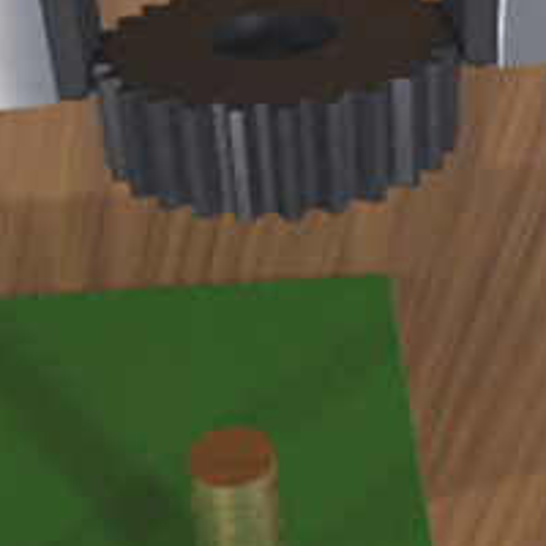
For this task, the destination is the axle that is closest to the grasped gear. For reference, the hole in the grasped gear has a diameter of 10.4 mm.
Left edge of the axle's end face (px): (186, 460)
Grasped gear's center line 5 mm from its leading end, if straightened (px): (275, 77)

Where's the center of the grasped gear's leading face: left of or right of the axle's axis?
Right
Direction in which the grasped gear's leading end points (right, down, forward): [0.09, 0.88, 0.47]
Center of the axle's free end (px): (230, 456)
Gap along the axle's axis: 35.4 mm

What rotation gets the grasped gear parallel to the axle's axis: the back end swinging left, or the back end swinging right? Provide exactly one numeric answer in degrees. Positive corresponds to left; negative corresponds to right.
0
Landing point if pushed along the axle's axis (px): (306, 464)
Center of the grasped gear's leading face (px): (279, 133)

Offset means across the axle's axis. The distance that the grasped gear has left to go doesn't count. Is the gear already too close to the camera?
Yes

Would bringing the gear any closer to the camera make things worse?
Yes
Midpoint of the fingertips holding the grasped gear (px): (274, 57)
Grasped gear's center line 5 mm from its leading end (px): (275, 77)
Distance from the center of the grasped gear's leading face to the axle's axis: 7.6 mm
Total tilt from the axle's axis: 0°
